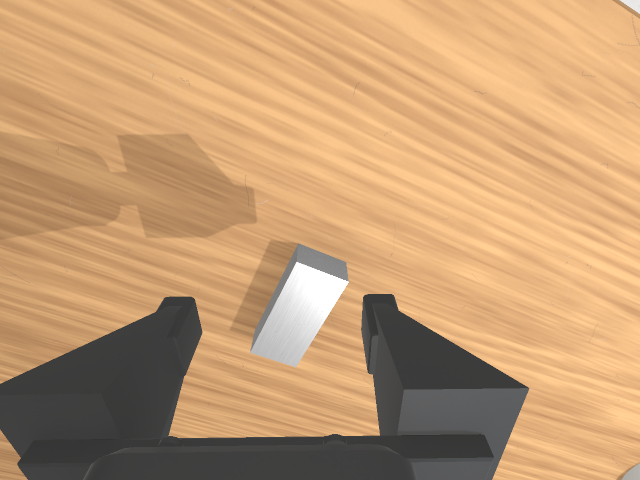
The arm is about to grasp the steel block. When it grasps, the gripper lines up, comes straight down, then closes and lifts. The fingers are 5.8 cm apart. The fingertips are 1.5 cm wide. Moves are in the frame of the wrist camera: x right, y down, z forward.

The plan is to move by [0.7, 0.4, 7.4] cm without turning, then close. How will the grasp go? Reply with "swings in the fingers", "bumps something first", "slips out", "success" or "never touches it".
success
